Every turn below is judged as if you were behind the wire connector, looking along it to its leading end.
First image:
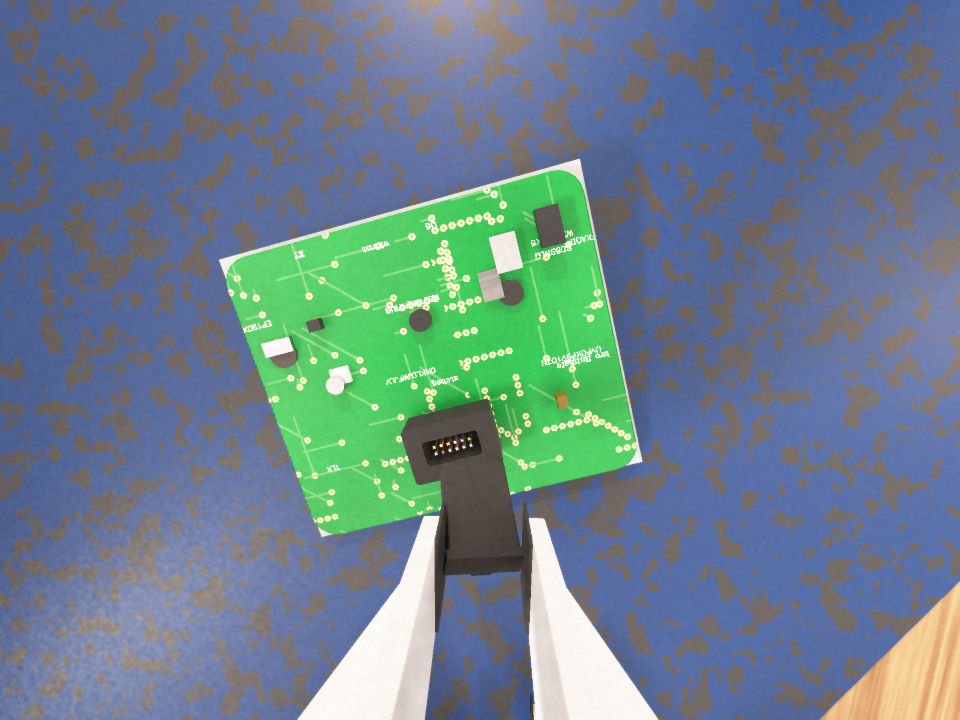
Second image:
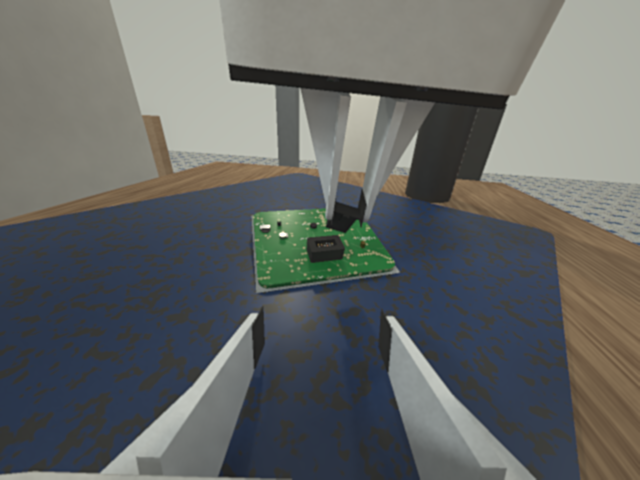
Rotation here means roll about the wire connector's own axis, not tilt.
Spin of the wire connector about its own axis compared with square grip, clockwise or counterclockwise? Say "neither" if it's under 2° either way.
clockwise
